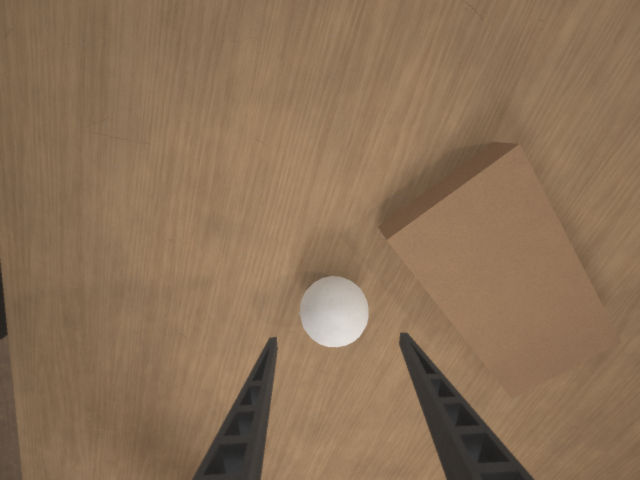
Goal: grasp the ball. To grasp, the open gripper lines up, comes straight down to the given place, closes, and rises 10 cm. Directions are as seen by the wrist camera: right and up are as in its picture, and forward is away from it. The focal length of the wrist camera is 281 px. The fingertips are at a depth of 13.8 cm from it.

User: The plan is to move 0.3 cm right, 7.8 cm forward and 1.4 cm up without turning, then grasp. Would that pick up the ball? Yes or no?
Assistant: No

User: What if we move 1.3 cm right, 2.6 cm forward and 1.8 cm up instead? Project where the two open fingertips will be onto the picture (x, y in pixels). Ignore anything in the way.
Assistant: [306, 294] and [408, 291]

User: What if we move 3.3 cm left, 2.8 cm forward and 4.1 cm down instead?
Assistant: [227, 395] and [329, 391]

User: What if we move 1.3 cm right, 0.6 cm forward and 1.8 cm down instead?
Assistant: [305, 374] and [422, 369]

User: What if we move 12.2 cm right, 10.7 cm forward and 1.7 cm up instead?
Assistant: [436, 278] and [504, 275]
